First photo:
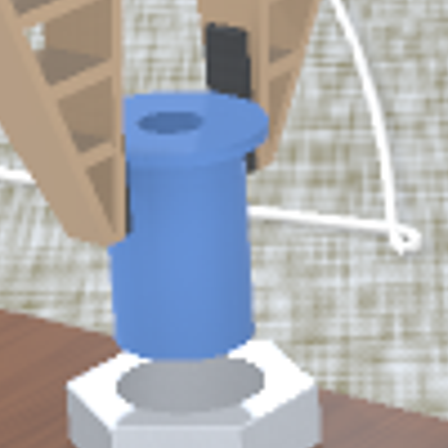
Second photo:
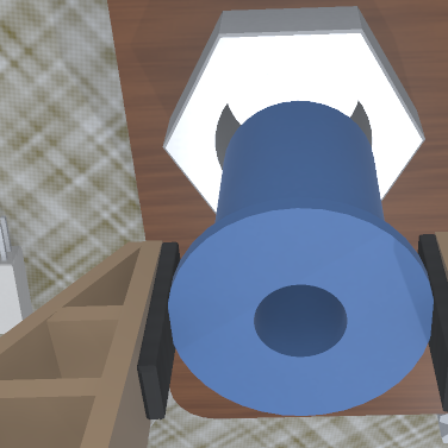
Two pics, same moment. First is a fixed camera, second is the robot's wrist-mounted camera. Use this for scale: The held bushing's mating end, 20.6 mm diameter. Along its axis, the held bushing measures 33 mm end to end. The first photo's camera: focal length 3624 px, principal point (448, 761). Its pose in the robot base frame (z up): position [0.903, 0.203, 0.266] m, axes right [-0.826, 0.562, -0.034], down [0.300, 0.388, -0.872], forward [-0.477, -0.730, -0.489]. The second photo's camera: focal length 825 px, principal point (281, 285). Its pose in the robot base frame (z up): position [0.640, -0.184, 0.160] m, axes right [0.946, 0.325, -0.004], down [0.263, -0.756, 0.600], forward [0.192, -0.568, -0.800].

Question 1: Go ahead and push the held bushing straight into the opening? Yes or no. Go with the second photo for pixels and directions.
Yes. It's lined up and straight, so slide it straight in.
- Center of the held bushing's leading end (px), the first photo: (184, 334)
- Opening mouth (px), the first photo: (191, 382)
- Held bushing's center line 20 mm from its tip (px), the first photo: (176, 206)
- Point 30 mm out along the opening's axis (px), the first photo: (177, 191)
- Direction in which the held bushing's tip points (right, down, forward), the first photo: [0.03, 0.87, 0.49]
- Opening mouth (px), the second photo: (293, 144)
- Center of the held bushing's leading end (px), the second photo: (299, 171)
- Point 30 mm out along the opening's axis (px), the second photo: (295, 264)
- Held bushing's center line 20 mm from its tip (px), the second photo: (299, 253)
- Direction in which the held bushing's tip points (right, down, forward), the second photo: [0.01, -0.60, 0.80]
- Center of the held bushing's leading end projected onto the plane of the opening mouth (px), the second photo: (298, 144)
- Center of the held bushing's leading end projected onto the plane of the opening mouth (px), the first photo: (188, 384)
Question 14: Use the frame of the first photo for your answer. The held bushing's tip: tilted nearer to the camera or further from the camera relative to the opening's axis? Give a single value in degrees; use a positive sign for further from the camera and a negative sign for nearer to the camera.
0
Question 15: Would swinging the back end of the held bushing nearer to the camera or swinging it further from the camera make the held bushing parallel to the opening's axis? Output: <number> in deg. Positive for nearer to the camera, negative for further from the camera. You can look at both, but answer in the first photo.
0
